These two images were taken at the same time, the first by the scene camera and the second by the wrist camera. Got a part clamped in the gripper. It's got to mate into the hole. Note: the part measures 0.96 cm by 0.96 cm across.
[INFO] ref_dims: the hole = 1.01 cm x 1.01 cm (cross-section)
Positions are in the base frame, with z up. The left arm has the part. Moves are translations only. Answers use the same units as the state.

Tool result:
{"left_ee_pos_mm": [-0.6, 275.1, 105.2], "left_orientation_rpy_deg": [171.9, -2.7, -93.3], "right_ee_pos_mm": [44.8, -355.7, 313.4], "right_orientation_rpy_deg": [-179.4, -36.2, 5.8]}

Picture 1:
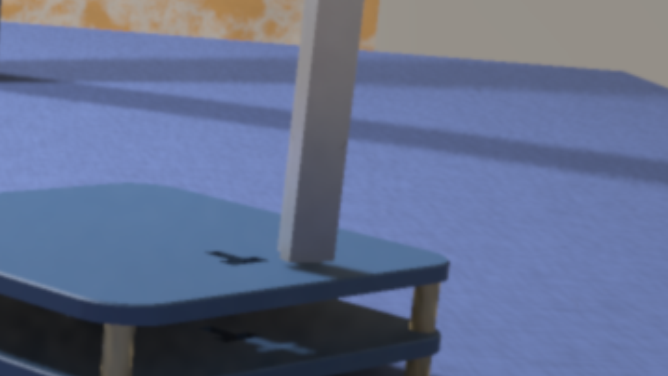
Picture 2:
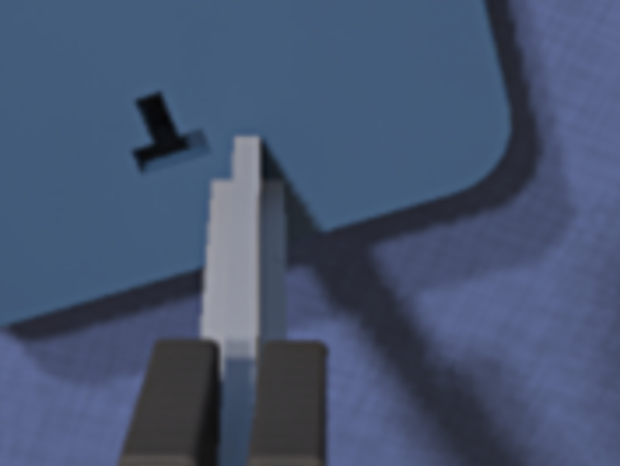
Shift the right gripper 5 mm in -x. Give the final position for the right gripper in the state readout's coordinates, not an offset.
[39.8, -355.7, 313.4]
